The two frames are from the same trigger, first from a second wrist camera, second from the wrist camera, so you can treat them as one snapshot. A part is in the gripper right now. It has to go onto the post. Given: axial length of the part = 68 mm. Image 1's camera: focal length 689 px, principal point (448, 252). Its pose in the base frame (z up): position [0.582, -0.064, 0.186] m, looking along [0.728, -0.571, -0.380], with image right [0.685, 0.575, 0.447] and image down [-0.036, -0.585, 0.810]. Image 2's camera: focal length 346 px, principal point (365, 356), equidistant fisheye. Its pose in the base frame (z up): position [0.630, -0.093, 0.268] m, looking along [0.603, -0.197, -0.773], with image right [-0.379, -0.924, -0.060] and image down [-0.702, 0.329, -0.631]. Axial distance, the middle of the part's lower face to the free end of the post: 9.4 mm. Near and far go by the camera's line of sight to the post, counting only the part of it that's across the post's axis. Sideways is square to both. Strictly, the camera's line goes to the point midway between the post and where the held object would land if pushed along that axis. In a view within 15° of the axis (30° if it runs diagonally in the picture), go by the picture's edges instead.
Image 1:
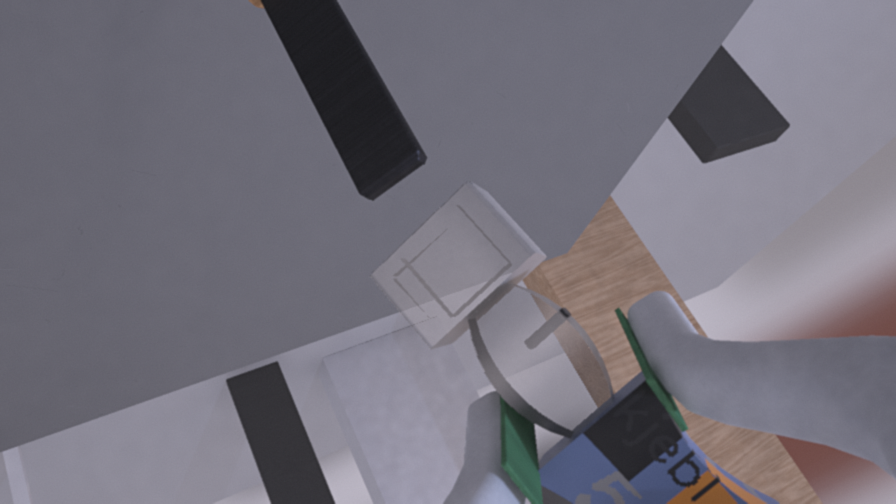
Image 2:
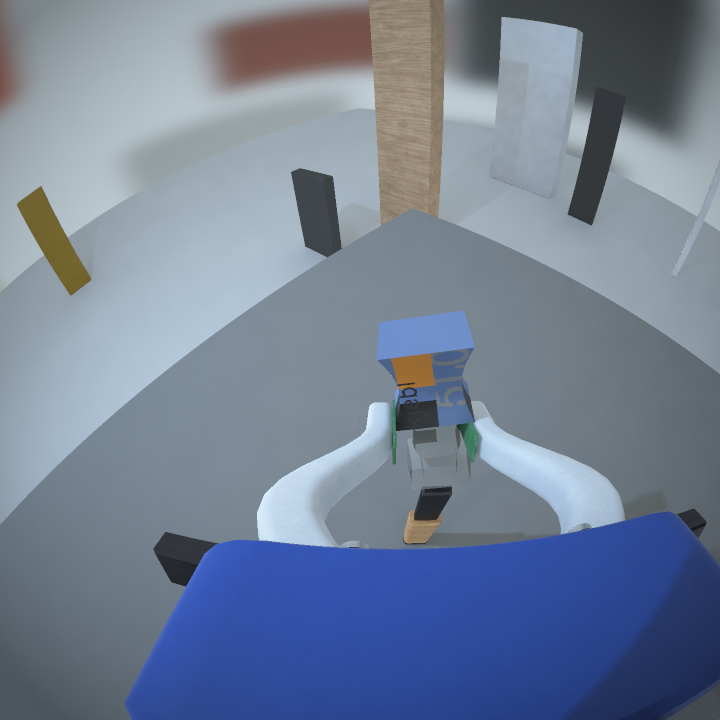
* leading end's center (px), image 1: (430, 231)
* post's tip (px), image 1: (395, 180)
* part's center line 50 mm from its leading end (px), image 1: (638, 469)
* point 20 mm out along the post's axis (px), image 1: (449, 278)
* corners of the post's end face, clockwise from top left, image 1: (365, 197), (419, 158), (426, 163), (373, 201)
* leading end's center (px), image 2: (440, 472)
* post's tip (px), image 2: (437, 490)
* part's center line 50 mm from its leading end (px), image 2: (430, 383)
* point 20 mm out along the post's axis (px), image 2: (444, 474)
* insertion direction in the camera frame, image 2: [0.06, 0.63, 0.77]
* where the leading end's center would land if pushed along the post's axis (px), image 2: (437, 480)
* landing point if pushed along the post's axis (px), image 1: (406, 188)
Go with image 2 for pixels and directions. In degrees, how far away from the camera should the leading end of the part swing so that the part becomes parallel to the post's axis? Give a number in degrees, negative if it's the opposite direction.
+7
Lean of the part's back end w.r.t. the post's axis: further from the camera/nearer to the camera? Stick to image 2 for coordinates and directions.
further
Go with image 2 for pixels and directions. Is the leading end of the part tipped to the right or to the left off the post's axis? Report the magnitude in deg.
right, 13°
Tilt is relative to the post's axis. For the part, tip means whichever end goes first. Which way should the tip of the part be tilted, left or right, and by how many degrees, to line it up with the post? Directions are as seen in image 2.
Left, 13 degrees
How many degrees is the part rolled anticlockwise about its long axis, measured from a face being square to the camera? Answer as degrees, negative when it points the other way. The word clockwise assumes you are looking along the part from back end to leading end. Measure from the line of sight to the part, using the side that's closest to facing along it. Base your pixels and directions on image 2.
-1
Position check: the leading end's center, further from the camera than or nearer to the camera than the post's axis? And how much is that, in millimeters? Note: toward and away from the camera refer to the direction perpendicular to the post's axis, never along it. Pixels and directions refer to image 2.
further, 4 mm
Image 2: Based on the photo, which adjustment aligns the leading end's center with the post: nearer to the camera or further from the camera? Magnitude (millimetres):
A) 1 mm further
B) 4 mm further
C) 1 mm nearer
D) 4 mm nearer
D
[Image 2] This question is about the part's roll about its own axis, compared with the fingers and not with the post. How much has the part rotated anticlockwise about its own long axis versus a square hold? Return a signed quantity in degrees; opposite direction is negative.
-1
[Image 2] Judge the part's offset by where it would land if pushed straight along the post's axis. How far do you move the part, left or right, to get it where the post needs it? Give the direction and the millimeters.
2 mm right
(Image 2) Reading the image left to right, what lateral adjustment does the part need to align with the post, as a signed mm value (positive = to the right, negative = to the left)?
+2 mm
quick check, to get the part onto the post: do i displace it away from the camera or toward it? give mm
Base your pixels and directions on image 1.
toward the camera, 4 mm
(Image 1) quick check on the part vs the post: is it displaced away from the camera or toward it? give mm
away from the camera, 4 mm
